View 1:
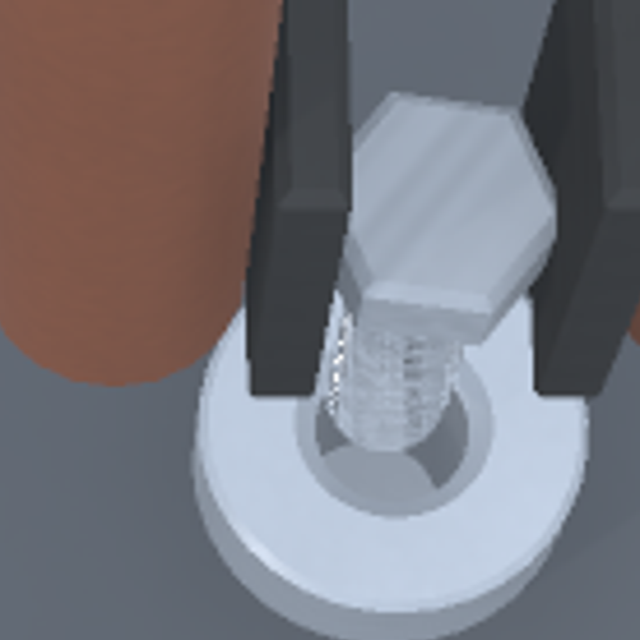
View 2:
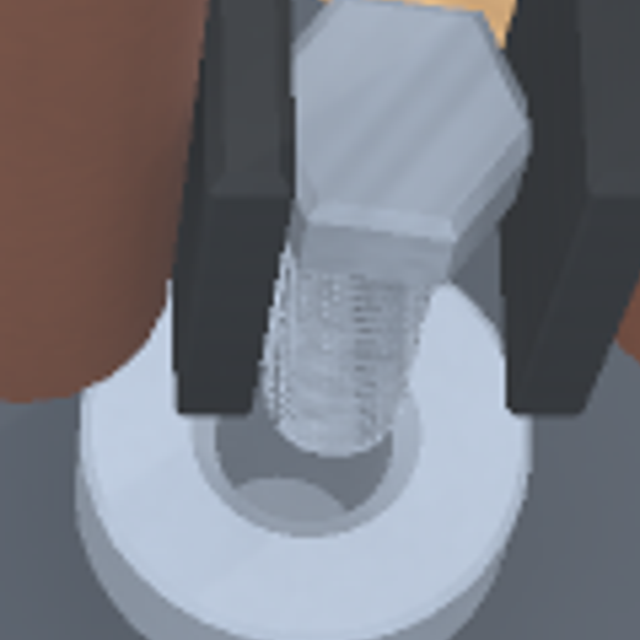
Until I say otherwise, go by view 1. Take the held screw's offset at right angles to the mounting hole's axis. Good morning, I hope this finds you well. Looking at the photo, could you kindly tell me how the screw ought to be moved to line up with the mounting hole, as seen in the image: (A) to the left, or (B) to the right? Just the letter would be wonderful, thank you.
B
